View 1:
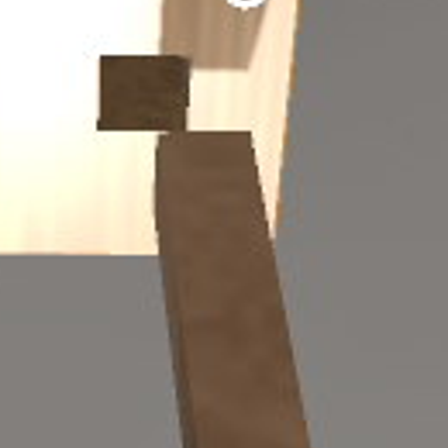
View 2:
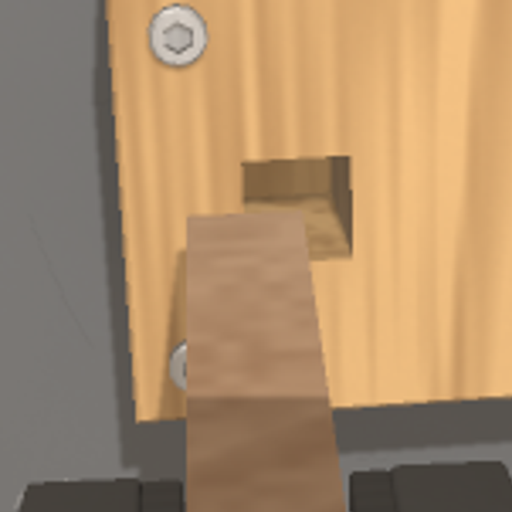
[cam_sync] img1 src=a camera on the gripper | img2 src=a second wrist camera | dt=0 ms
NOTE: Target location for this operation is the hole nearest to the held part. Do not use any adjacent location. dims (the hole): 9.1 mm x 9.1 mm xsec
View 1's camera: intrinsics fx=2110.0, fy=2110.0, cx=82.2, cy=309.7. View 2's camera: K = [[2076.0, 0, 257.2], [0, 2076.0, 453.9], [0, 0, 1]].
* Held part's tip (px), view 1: [201, 168]
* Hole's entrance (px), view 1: [143, 93]
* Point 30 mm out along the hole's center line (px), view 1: [152, 288]
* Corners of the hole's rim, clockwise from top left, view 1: [99, 54], [191, 56], [187, 131], [97, 130]
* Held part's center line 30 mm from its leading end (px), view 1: [234, 381]
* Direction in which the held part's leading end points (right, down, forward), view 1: [-0.05, -0.65, 0.76]
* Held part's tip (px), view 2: [247, 266]
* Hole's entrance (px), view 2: [297, 210]
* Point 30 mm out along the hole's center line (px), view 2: [337, 351]
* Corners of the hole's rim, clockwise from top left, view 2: [241, 161], [351, 155], [353, 258], [245, 265]
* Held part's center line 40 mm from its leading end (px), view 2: [263, 503]
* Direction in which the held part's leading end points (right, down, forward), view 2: [-0.03, -0.44, 0.90]
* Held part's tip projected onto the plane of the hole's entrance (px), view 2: [236, 214]
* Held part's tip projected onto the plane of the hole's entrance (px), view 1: [195, 94]
